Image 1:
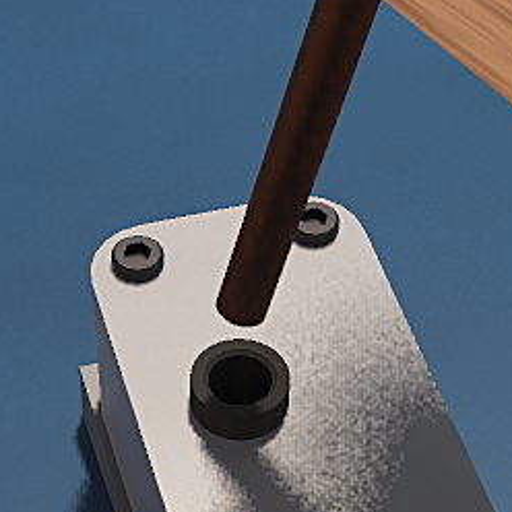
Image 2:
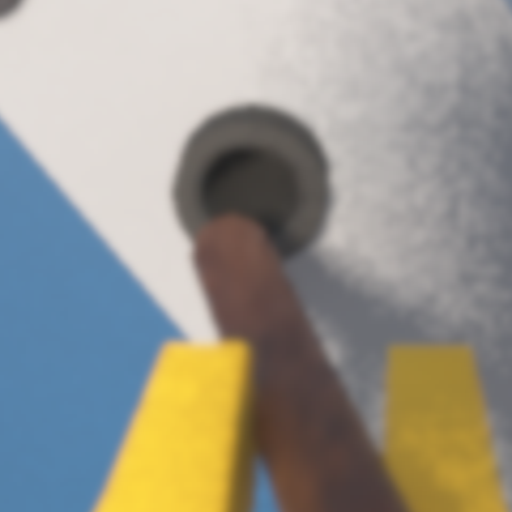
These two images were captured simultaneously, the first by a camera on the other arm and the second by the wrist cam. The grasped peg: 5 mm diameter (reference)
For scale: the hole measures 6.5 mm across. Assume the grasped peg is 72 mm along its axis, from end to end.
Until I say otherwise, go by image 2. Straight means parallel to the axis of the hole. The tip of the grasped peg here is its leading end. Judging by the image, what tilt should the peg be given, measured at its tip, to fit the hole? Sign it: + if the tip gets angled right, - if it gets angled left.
6.7°

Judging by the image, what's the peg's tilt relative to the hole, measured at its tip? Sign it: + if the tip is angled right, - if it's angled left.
-6.7°

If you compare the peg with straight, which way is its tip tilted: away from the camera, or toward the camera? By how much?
Away from the camera, 13.3 degrees

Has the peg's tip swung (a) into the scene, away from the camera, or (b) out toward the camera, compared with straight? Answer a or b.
a
